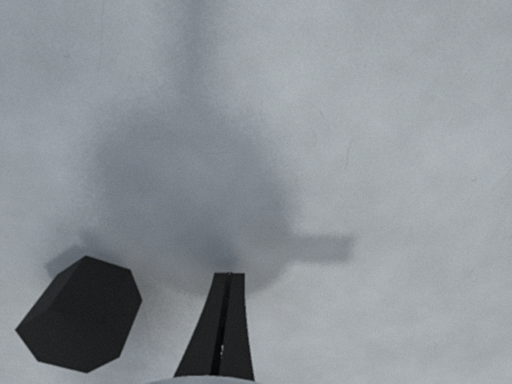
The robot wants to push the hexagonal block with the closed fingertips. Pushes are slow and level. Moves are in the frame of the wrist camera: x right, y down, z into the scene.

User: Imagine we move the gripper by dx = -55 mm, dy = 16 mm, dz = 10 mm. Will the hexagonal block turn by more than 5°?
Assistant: Yes

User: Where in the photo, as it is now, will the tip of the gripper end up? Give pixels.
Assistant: [120, 308]

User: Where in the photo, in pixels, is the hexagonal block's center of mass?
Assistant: [86, 313]

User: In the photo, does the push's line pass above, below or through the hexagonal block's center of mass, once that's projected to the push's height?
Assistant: Below it
